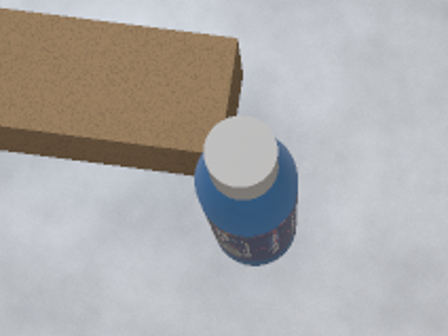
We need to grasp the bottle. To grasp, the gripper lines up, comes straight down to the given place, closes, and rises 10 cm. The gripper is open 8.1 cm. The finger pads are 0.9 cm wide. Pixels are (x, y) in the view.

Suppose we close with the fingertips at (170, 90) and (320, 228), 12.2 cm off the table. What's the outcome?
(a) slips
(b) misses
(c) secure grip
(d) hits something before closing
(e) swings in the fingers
c
